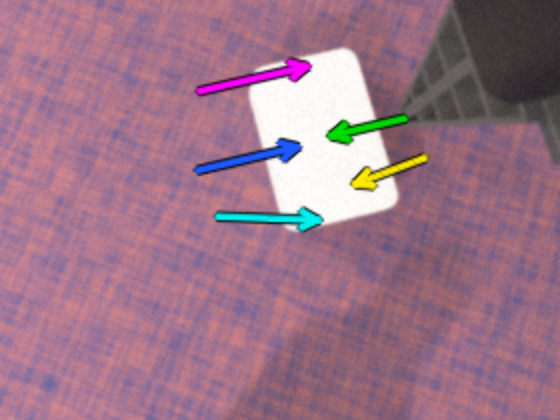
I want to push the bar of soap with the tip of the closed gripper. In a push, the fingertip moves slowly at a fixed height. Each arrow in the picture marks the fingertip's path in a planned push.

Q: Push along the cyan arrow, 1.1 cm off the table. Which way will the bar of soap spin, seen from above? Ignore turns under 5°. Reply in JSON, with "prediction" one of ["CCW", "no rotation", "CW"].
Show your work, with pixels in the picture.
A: The push goes from [218, 216] to [317, 220].
In the picture, it goes mostly right.
The center of mass is at [318, 141].
The push's line passes below the center of mass.
Pushing right, below the center of mass, turns it counterclockwise.
Answer: {"prediction": "CCW"}
